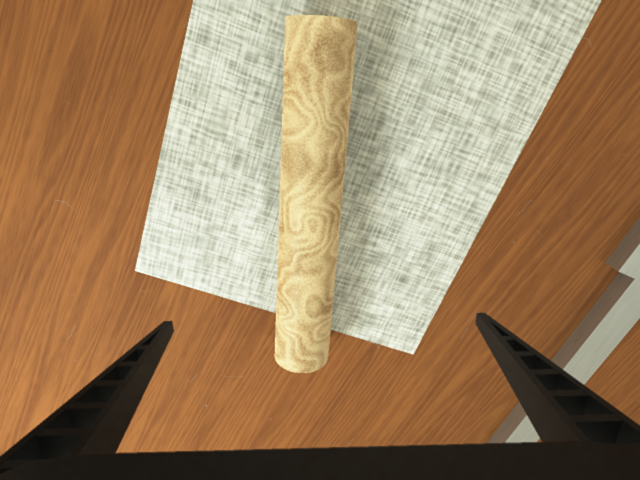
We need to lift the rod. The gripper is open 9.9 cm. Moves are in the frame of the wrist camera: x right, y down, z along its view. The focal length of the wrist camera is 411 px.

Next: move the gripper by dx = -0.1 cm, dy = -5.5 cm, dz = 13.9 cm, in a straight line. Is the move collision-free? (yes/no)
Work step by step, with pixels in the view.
Path of the gripper's tip: (324, 322) to (320, 198)
Height above the table: 13.5 cm to -1.4 cm
After 13.6 cm, a finger hits the table at (398, 205).
Answer: no
